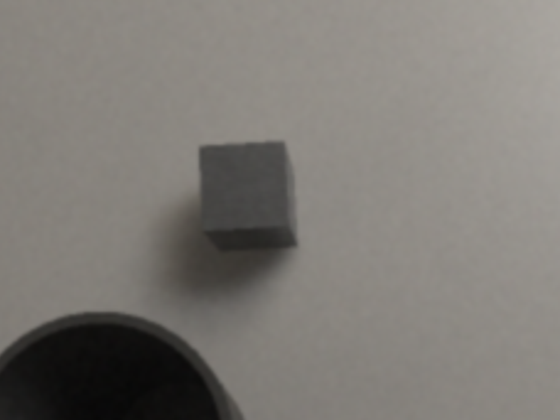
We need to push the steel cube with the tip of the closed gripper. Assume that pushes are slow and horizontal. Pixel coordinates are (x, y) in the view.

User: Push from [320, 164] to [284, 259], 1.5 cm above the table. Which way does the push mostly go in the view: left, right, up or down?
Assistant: down

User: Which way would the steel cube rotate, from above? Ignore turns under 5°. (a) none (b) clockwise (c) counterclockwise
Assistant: b
